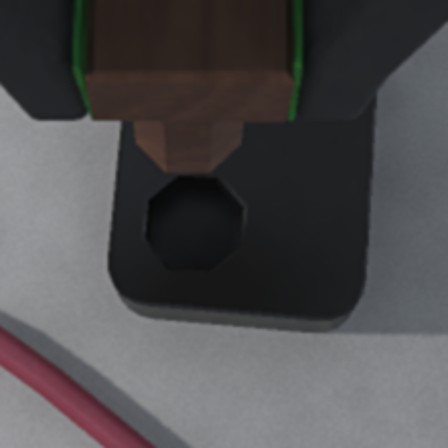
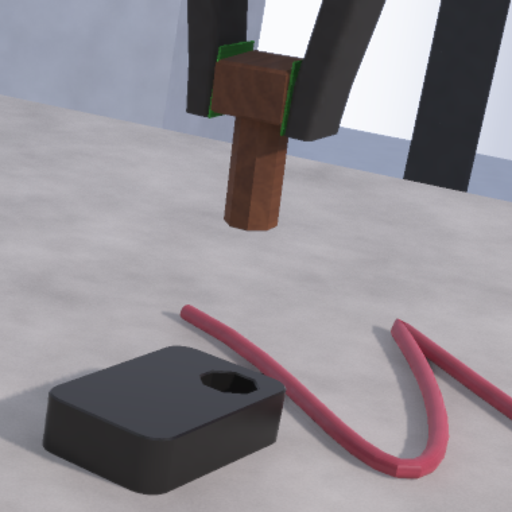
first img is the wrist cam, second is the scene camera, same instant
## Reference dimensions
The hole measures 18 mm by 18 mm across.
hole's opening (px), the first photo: [194, 222]
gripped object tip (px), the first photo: [188, 123]
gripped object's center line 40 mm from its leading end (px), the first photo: [189, 23]
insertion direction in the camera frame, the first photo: [0.11, 0.23, 0.97]
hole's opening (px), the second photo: [229, 381]
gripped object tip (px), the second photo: [250, 223]
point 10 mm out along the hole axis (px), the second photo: [234, 354]
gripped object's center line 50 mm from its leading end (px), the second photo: [268, 67]
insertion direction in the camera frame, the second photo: [-0.08, 0.92, 0.38]
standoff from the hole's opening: 56 mm
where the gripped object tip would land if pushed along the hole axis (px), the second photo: [222, 384]
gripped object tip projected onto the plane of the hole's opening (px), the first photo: [197, 201]
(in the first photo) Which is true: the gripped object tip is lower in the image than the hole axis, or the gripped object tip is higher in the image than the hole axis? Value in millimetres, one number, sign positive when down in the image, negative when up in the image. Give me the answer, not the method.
-4
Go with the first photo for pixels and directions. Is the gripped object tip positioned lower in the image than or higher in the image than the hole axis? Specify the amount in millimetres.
higher, 4 mm
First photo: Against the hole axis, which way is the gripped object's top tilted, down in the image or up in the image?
up
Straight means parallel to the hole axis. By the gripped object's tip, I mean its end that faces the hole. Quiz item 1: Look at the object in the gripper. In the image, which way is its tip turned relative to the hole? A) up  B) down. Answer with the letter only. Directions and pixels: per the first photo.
B
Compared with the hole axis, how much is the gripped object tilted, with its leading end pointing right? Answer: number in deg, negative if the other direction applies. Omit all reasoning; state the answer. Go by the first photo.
-2
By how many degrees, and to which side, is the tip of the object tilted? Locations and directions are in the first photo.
2° to the left
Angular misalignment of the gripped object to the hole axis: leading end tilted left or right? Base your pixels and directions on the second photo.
right
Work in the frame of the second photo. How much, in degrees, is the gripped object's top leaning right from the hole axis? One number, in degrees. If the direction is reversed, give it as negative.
-3
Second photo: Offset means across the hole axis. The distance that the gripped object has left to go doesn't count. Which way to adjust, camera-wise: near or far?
Far.
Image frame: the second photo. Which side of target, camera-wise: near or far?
Near.
